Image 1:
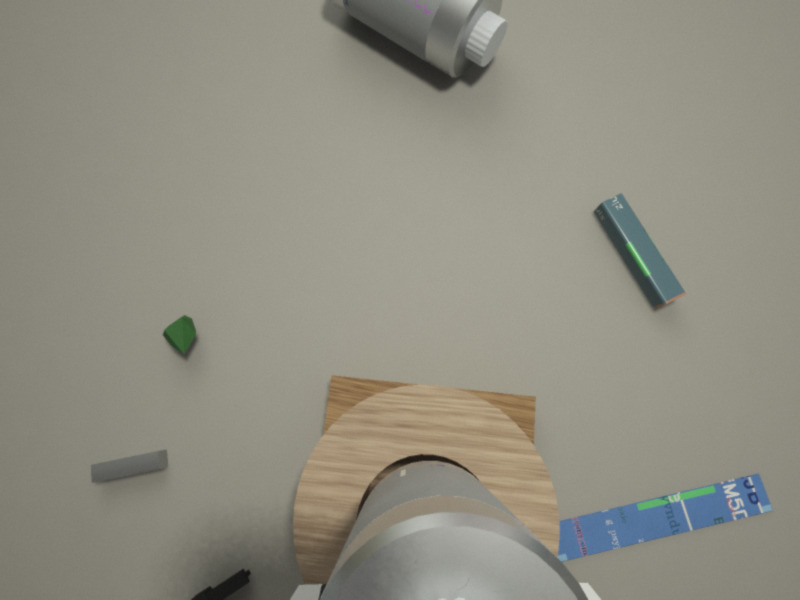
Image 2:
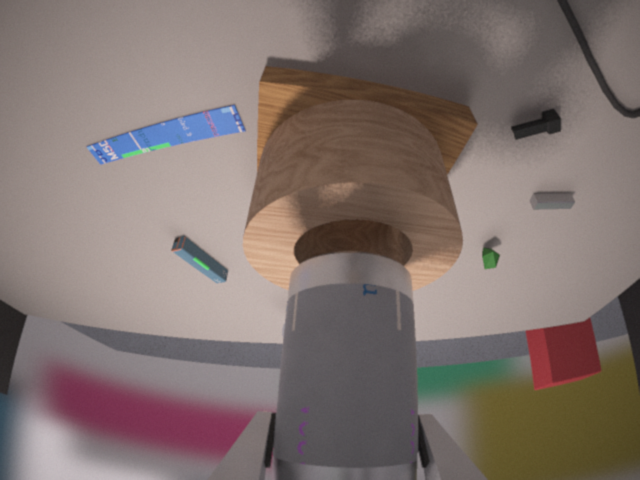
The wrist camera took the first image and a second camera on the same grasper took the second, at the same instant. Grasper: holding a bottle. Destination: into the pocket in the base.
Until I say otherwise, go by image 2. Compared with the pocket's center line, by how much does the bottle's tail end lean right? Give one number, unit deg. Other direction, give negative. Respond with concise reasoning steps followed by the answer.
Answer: Leading end at [350, 279]
50 mm back along its center line: [348, 389]
If it were straight, that would be at [350, 388]
The difference has a component of 1.9 px left
At about 2.47 px/mm, that's 1.9 / 2.47 = 0.8 mm
Its tail end leans asin(0.8 / 50) = 1° that way, so its leading end points right
Final answer: -1
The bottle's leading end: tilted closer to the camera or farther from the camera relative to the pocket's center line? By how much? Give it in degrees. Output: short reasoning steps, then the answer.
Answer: If it were straight, the bottle would be seen about 64° from end-on
It's seen about 64° from end-on
Its tail end leans 64 - 64 = 0°
Final answer: 0°
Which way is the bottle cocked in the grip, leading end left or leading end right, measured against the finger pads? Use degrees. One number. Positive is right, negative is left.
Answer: 1
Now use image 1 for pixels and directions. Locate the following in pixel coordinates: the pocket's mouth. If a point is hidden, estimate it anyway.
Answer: [426, 528]
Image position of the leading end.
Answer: [430, 537]
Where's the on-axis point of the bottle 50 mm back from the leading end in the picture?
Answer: [439, 585]
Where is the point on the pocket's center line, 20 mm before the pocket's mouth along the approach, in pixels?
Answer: [427, 542]
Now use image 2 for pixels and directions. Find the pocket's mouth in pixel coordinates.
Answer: [353, 255]
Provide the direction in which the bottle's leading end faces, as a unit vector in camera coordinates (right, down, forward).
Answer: [0.06, -0.84, 0.54]
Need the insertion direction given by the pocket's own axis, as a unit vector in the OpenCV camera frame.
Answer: [0.04, -0.84, 0.55]
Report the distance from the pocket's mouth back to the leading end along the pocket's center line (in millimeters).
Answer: 13.3 mm
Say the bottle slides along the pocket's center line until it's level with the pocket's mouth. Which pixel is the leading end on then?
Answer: [350, 254]
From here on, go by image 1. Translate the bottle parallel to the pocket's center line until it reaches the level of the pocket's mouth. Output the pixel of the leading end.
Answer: [429, 528]
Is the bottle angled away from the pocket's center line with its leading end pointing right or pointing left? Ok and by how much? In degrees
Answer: left, 1°
